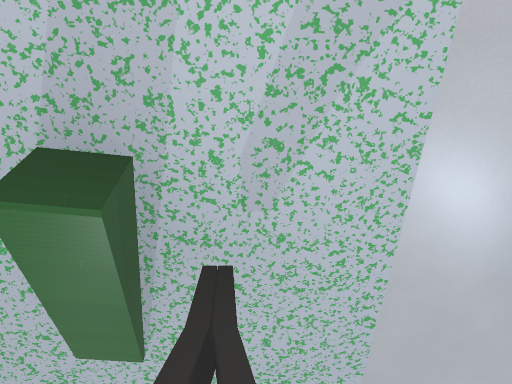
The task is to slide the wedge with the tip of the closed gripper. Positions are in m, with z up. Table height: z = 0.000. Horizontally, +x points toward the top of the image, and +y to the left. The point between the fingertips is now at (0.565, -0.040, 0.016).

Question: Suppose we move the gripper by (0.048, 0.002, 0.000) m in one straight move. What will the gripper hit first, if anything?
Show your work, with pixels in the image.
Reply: Path of the gripper's tip: (219, 289) to (199, 140)
Height above the table: 0.016 m to 0.016 m
Nothing is in the way.
Answer: Nothing

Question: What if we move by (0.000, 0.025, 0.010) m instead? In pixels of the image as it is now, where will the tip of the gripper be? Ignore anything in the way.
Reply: (124, 317)
